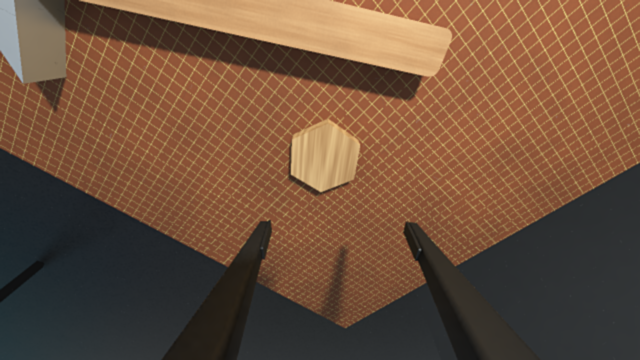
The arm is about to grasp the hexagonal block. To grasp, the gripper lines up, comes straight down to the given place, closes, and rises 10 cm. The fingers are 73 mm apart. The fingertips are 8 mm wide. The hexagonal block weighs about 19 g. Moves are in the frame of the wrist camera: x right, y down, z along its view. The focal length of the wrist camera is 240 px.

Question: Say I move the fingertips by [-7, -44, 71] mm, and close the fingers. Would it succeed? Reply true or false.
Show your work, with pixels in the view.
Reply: Open fingertips: [280, 157] and [366, 157]
Their height above the table: 7 mm
Way in: clear.
The fingers overlap it by 5 mm from their tips.
Width at the pads: 54 mm
Once gripped, the pads press on it about 5° from head-on.
Weight: about 19 g
Center of mass: [324, 157], 0 mm horizontally from the middle of where it's gripped
The pads can hold that.
Answer: true

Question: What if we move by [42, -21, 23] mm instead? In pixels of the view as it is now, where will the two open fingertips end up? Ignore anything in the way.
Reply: [344, 186] and [456, 187]

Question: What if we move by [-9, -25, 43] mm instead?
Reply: [271, 179] and [371, 180]

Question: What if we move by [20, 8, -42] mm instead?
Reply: [303, 268] and [497, 270]

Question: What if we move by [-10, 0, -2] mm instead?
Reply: [252, 226] and [386, 227]
